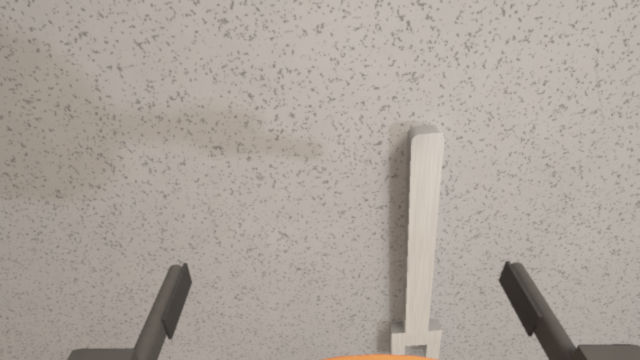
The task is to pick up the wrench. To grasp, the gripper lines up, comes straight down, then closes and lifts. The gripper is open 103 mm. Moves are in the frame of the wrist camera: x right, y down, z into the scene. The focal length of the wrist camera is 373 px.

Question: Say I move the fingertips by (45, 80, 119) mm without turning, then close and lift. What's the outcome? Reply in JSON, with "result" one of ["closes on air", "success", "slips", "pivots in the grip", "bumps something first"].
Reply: {"result": "success"}
